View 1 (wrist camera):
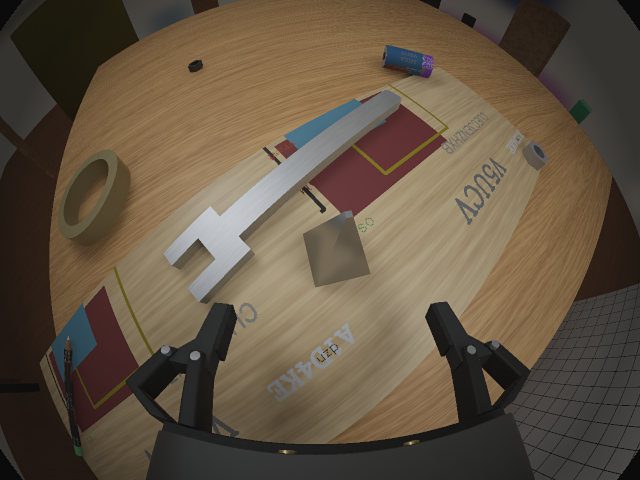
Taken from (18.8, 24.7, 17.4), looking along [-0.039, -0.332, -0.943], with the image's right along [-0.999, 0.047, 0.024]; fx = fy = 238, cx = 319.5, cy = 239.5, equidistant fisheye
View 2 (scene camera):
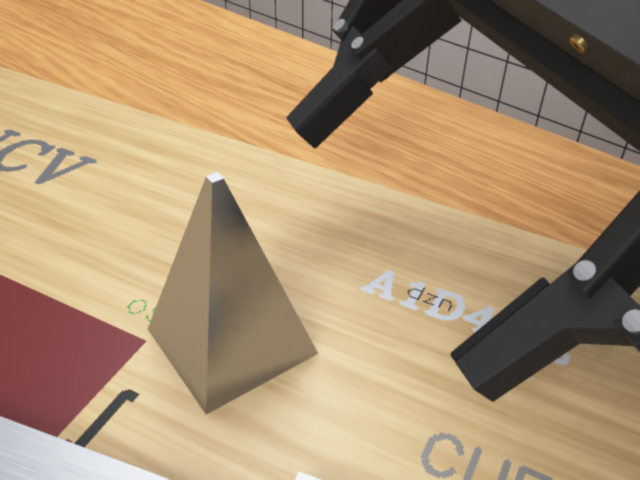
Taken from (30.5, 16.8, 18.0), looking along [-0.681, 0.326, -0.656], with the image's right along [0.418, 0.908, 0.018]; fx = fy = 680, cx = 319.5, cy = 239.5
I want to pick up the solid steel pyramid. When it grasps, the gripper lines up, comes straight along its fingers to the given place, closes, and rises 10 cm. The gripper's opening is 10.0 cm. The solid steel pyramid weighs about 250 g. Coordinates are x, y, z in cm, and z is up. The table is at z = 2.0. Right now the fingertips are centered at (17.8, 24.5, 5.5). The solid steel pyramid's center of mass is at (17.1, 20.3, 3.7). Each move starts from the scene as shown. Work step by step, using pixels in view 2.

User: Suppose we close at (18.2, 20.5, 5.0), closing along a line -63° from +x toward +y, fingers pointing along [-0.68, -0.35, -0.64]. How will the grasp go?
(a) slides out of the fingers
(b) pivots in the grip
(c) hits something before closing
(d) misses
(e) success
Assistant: Open fingertips: (91, 418) and (354, 205)
Their height above the table: 3.0 cm
Way in: clear.
The fingers overlap it by 0.4 cm from their tips.
They meet a corner or a slope.
That's too steep for friction to hold.
Answer: a

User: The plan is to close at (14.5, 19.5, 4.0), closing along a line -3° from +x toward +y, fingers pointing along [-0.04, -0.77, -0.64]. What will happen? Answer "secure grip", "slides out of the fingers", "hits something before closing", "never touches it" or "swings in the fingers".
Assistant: Open fingertips: (143, 161) and (217, 368)
Their height above the table: 2.0 cm
Way in: clear.
The fingers overlap it by 2.8 cm from their tips.
Width at the pads: 2.8 cm
Once gripped, the pads press on it about 15° from head-on.
Weight: about 250 g
Center of mass: (227, 303)
The pads can hold that.
Answer: secure grip

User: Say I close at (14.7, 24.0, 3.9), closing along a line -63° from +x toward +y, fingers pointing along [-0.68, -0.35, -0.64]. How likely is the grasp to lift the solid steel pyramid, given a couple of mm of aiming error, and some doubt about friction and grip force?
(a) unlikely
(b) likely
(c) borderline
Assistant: Open fingertips: (201, 304) and (394, 153)
Their height above the table: 1.9 cm
Way in: a finger hits the solid steel pyramid at (225, 282).
Answer: a
